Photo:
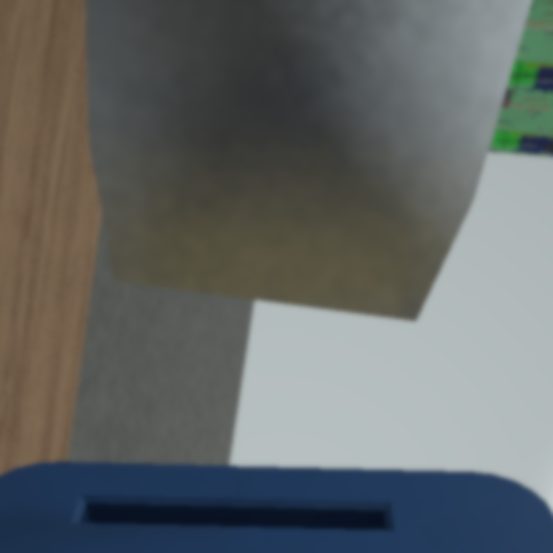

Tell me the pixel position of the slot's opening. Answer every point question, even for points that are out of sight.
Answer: (234, 512)
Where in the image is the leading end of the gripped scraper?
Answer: (267, 299)
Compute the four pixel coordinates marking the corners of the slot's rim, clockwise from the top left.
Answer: (84, 498), (385, 505), (387, 526), (78, 519)
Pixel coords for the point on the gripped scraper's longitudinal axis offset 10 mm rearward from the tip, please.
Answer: (290, 130)
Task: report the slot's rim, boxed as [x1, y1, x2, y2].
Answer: [78, 498, 387, 526]
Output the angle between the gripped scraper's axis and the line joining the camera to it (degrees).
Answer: 64
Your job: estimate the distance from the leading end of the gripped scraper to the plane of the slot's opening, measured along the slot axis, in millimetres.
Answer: 17
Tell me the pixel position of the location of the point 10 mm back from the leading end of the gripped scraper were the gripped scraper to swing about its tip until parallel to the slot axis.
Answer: (268, 127)
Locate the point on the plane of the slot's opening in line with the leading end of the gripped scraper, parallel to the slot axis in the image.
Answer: (266, 506)
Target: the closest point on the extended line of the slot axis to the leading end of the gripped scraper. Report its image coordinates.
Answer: (228, 304)
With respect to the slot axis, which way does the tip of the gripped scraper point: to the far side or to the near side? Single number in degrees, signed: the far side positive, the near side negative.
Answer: 2
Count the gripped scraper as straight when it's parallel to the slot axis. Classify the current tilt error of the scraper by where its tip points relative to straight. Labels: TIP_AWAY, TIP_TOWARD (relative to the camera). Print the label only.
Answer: TIP_AWAY
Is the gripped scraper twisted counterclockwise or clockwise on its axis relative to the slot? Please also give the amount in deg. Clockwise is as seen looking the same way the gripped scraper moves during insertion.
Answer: 0 deg
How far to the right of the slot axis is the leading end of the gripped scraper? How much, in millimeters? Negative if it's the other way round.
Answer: 3
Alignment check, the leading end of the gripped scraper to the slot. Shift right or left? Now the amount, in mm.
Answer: 3 mm left
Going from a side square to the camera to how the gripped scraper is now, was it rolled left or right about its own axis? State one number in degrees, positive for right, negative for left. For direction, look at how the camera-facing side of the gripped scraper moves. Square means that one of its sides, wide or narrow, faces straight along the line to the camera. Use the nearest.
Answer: 2
